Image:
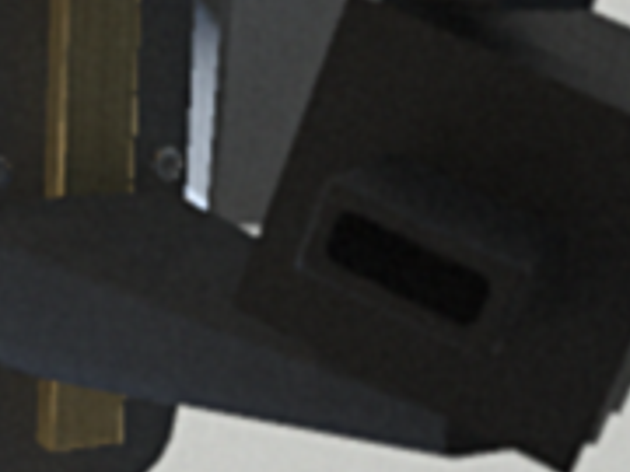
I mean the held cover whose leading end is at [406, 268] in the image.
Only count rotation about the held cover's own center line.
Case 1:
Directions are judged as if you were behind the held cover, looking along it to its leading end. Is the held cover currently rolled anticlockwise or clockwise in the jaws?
anticlockwise
